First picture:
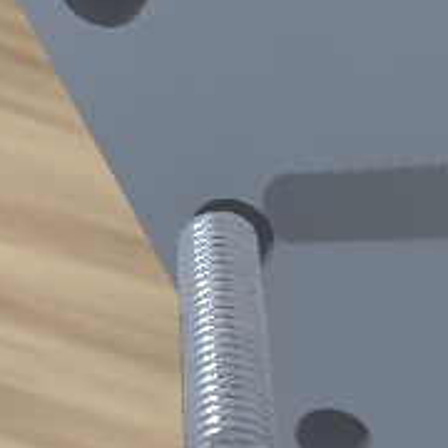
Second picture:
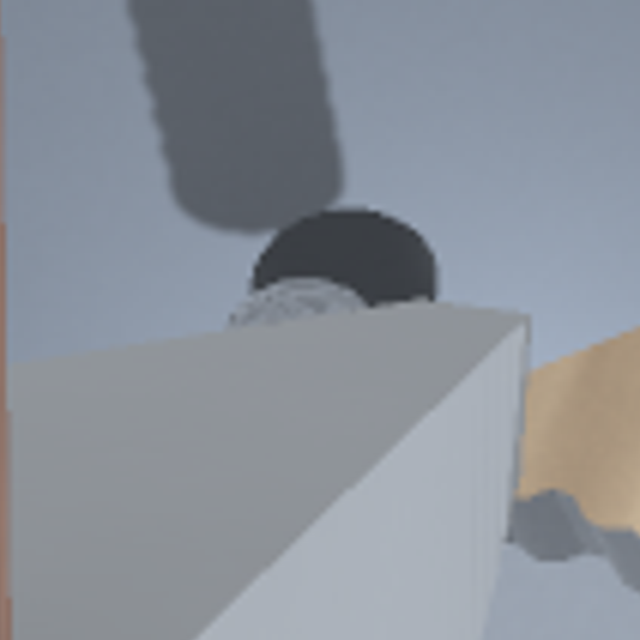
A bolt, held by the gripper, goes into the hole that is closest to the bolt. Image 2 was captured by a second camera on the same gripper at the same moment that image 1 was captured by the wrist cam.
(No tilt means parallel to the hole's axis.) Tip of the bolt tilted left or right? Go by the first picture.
Left

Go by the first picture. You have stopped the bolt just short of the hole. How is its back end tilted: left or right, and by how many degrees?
Right, 16°

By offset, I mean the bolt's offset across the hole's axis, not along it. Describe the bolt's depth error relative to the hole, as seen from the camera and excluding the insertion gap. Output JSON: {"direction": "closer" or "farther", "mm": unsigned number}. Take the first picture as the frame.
{"direction": "closer", "mm": 3.0}

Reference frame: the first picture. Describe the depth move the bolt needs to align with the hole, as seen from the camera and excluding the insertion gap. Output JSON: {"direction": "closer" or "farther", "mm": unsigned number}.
{"direction": "farther", "mm": 3.0}

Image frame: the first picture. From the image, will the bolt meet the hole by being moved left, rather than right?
No
